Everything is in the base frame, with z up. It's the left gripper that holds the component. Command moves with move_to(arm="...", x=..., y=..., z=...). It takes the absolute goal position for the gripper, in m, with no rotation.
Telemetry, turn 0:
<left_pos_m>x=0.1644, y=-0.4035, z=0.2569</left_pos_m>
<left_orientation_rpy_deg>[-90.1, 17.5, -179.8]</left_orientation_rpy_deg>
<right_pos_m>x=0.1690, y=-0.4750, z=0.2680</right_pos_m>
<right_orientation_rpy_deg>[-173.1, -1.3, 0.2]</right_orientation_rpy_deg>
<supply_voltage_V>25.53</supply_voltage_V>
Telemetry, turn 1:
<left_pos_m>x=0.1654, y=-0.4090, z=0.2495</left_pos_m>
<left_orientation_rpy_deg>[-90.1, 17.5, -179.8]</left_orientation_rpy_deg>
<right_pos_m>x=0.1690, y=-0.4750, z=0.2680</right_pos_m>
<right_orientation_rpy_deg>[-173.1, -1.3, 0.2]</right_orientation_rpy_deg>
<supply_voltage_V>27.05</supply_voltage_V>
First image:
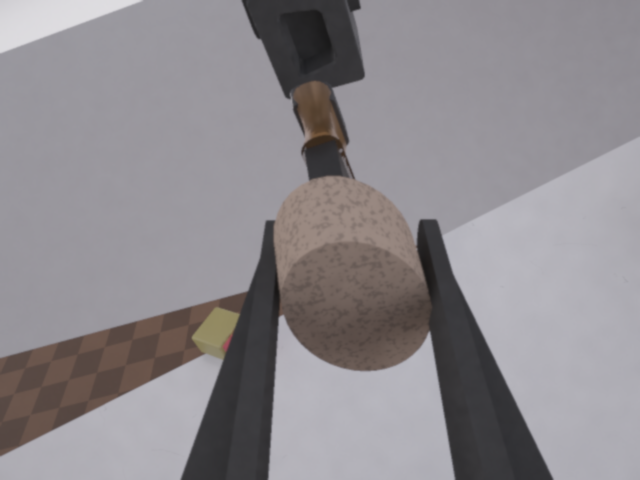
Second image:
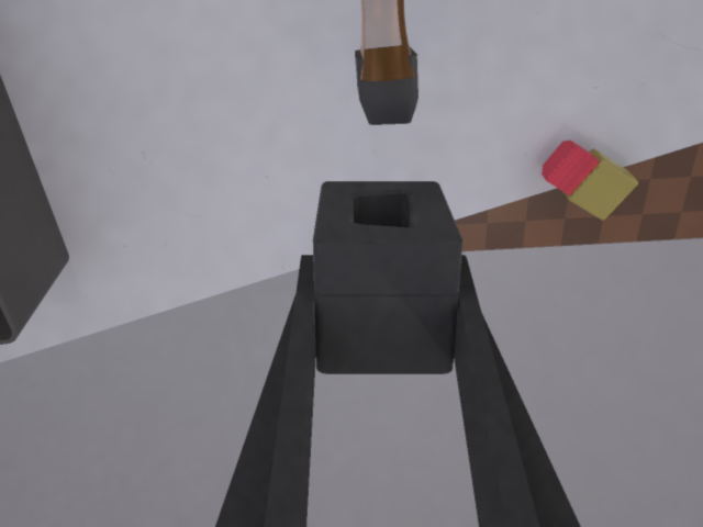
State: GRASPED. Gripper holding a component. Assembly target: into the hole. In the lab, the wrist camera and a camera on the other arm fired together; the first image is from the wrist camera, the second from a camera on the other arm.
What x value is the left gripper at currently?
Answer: 0.1654 m
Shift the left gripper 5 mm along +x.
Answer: move_to(arm="left", x=0.1704, y=-0.4090, z=0.2495)
